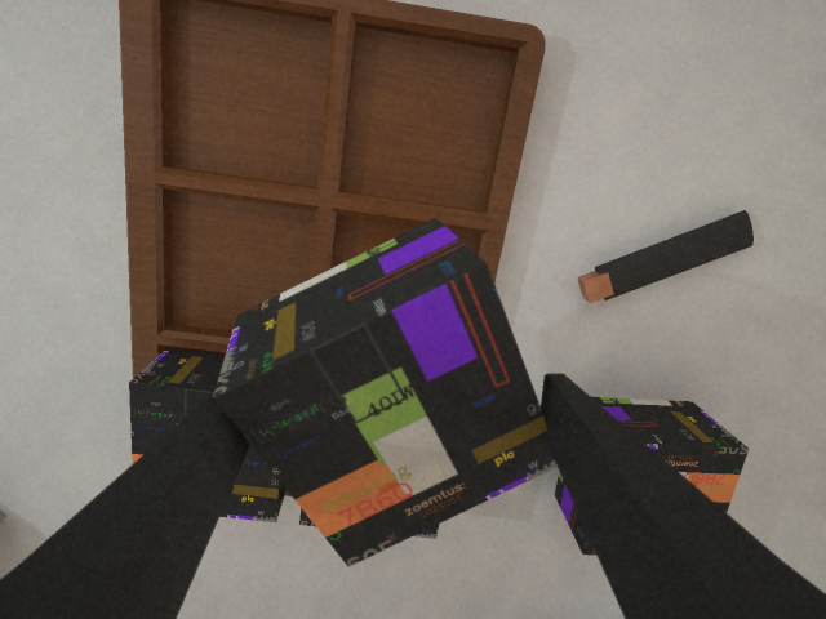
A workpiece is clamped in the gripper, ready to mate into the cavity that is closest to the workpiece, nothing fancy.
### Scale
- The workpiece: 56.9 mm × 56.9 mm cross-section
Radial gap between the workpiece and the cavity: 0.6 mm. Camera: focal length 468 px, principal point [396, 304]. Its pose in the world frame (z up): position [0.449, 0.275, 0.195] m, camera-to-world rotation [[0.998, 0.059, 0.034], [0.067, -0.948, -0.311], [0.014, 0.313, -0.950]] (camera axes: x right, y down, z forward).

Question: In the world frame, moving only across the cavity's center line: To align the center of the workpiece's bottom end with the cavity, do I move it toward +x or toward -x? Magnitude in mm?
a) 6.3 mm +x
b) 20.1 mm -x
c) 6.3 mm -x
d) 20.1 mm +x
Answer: a
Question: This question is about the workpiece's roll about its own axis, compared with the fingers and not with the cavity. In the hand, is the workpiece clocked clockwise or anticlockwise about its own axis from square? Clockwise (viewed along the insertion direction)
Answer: Anticlockwise
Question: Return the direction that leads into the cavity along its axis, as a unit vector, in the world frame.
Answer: [0.00, 0.00, -1.00]
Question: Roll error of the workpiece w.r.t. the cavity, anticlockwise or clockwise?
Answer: Anticlockwise
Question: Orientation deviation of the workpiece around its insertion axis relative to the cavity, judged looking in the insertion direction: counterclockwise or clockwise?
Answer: counterclockwise
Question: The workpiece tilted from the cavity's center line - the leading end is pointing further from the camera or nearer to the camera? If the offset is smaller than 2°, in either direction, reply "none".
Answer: Nearer
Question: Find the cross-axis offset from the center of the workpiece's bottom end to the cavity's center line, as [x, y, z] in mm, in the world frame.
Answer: [6.3, -1.8, 0.0]
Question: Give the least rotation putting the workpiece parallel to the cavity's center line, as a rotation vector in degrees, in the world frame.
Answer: [-5, -10, 0]
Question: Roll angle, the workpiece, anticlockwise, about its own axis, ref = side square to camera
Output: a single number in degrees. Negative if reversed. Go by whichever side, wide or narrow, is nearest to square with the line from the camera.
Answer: 10
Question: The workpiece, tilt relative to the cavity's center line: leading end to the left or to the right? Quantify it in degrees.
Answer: Left, 10°
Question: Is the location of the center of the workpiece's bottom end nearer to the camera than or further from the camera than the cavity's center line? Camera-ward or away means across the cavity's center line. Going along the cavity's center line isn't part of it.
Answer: Nearer
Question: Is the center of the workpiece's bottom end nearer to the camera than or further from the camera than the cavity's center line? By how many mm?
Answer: Nearer, 2.3 mm
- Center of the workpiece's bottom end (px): [382, 350]
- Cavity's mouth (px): [399, 295]
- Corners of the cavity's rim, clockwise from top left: [335, 213], [483, 234], [456, 368], [321, 351]
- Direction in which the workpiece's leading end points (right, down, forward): [-0.18, -0.40, 0.90]
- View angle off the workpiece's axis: 31°
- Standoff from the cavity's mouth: 60.1 mm
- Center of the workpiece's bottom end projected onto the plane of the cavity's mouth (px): [384, 290]
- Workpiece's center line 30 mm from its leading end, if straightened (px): [379, 404]
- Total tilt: 11°
